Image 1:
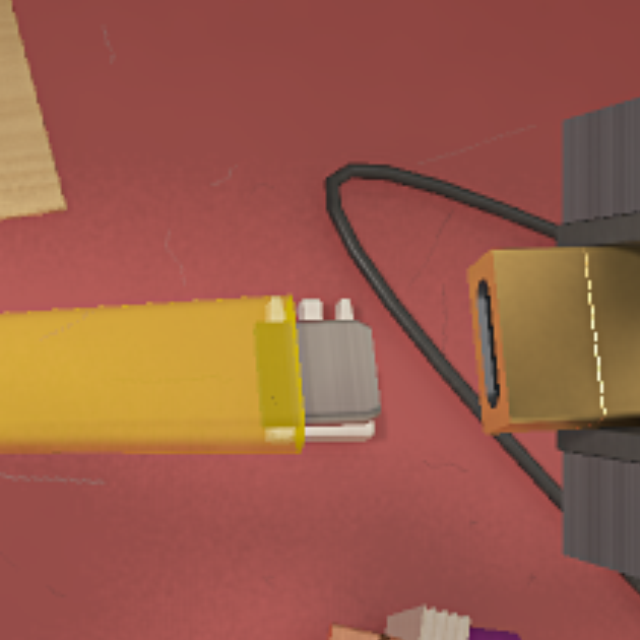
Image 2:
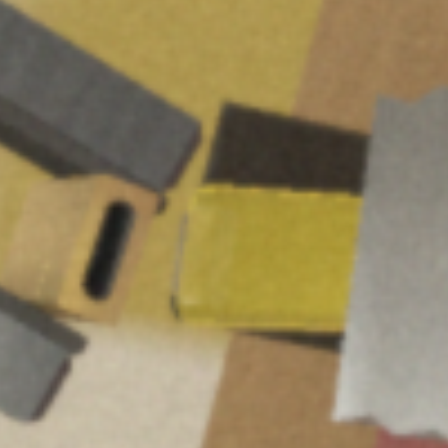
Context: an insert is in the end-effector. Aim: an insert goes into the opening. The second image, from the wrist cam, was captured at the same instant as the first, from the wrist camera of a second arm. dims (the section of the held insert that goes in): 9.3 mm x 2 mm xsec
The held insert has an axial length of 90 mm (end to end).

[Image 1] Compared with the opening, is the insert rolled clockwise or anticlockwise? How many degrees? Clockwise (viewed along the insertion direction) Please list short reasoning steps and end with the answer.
Across its leading end, its midline runs from [368, 327] to [379, 416]
Matched to the opening, that would run from [370, 324] to [377, 418]
So it's rolled about 11° anticlockwise
Final answer: 11° anticlockwise

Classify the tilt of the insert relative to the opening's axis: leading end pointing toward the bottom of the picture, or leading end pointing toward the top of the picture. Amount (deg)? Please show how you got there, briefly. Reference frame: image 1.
Leading end at [373, 371]
30 mm back along its center line: [5, 382]
If it were straight, that would be at [5, 386]
The difference has a component of 4.8 px toward the top of the picture
At about 12.59 px/mm, that's 4.8 / 12.59 = 0.4 mm
Its tail end leans asin(0.4 / 30) = 1° that way, so its leading end points toward the bottom of the picture
Final answer: 1° down

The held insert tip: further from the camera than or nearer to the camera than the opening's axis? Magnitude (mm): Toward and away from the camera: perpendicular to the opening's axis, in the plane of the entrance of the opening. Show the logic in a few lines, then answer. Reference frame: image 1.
Image 1: leading end at [373, 371], opening at [487, 343]
Image 2: leading end at [184, 255], opening at [108, 250]
Let g be the gap along the axis, d the offset away from image 1's camera, and s the offset downward in image 1
s ≈ 1.9 mm
In image 1 it looks 9.5 mm out along the axis: 0.95 g + 0.32 d = 9.5
In image 2 it looks 7.4 mm out along the axis: 0.33 g + 0.83 d + 0.45 s = 7.4
Solving: g = 8.5 mm, d = 4.5 mm
Final answer: 4.5 mm further
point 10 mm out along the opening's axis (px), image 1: [368, 347]
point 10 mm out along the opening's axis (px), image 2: [142, 250]
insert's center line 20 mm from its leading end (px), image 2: [267, 259]
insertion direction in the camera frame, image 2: [-0.34, -0.04, 0.94]
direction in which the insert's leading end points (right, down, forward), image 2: [-0.34, -0.05, 0.94]
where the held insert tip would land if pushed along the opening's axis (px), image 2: [154, 255]
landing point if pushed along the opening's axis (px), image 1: [471, 366]
